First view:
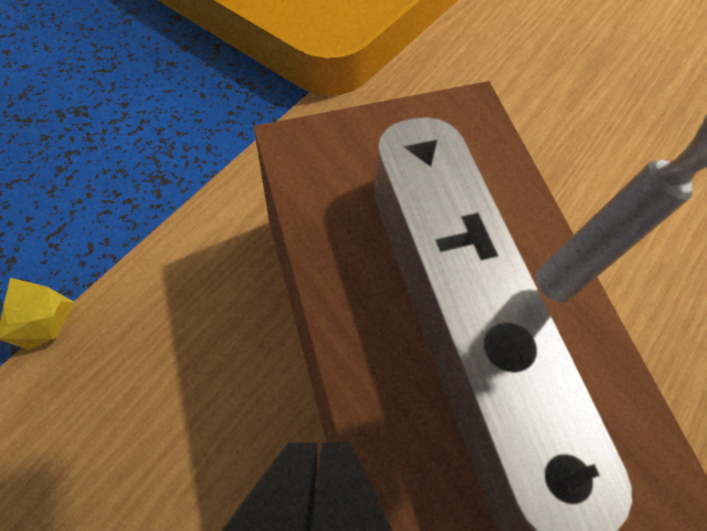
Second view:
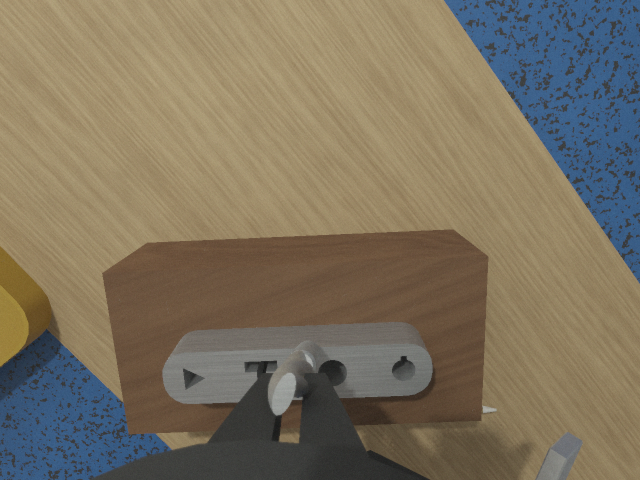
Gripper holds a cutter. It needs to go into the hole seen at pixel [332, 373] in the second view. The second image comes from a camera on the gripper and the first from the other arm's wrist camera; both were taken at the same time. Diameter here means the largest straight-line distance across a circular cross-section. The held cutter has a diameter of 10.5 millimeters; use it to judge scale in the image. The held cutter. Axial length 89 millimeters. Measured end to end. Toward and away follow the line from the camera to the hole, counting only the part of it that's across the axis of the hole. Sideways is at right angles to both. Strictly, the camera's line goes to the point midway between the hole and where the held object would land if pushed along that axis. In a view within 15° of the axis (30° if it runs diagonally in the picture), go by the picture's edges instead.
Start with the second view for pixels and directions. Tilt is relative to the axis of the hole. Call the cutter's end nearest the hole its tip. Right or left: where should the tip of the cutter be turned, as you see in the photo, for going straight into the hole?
left

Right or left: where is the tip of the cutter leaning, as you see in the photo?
right

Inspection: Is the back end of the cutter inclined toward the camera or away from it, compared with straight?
The back end is inclined 21° toward the camera.

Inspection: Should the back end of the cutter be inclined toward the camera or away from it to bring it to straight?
The back end should be inclined 21° away from the camera.

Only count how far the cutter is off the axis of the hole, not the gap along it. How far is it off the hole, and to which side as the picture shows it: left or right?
10.7 mm to the left

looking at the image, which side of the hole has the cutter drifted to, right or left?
left

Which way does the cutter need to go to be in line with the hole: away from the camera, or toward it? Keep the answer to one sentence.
It needs to go away from the camera.

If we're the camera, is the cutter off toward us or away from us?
toward us
